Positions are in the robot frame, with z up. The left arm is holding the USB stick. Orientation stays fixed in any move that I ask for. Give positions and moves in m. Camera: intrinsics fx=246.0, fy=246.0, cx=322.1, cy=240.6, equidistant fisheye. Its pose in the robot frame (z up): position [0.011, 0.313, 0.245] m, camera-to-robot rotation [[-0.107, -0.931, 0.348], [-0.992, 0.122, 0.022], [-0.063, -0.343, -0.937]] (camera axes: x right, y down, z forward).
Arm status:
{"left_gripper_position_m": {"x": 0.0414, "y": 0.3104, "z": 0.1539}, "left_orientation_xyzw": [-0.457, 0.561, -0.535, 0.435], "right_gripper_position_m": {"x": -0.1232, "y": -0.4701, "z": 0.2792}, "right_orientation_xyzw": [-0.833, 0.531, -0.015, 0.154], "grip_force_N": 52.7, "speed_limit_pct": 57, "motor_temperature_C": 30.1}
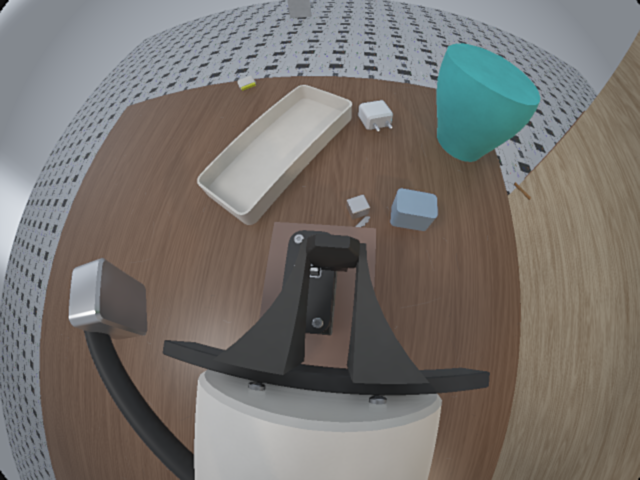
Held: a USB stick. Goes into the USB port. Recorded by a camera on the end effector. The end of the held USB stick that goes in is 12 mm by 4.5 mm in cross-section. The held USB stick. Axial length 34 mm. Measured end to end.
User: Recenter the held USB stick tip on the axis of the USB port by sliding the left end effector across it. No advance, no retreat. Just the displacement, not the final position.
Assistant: {"x": 0.0020, "y": 0.0134, "z": 0.0000}
